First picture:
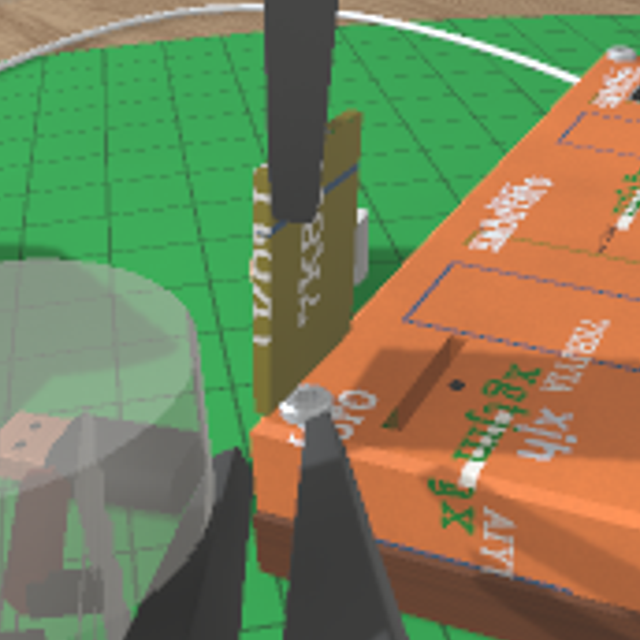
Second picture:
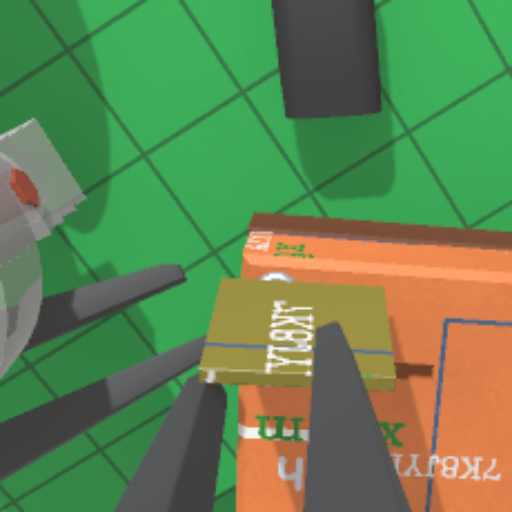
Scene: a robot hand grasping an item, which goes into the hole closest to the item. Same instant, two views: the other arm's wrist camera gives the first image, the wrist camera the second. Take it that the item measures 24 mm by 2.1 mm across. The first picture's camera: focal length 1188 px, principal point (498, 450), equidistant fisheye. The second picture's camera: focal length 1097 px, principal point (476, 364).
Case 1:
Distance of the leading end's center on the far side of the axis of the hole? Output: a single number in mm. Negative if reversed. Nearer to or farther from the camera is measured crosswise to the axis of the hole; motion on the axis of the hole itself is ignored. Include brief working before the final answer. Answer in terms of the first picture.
The first picture: leading end at (305, 370), hole at (427, 380)
The second picture: leading end at (303, 288), hole at (355, 368)
Let g be the gap along the axis, d the offset away from the first picture's camera, and s the offset to the right in the first picture
s ≈ -16.0 mm
In the first picture it looks 1.1 mm out along the axis: 0.84 g + 0.54 d + 0.03 s = 1.1
In the second picture it looks -8.1 mm across the axis (right is positive): 0.92 d + 0.39 s = -8.1
Solving: g = 3.2 mm, d = -2.0 mm
Final answer: -2.0
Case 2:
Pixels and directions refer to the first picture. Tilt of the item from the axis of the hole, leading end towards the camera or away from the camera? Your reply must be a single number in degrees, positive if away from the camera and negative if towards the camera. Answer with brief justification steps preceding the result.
If it were straight, the item would be seen about 58° from end-on
It's seen about 59° from end-on
Its back end leans 59 - 58 = 1° away from the camera, so its leading end points towards the camera
Final answer: -1
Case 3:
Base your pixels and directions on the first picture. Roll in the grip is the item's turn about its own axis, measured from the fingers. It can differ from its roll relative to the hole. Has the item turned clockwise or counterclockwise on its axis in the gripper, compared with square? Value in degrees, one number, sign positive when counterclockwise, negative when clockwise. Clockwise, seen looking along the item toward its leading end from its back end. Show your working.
Across its leading end, its midline runs from (298, 368) to (312, 372)
Square in the fingers, that would run from (297, 370) to (313, 370)
So it's rolled about 26° clockwise
Final answer: -26
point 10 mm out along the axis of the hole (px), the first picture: (428, 314)
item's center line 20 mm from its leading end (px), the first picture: (308, 230)
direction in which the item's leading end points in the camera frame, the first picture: [-0.10, 0.82, 0.57]
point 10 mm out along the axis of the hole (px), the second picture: (354, 393)
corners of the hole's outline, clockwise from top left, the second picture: (276, 355), (433, 364), (432, 380), (276, 371)
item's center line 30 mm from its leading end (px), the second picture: (298, 373)
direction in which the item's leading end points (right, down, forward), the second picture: [-0.12, -0.42, 0.90]
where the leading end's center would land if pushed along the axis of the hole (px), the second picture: (304, 281)
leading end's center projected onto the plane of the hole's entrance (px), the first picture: (306, 391)
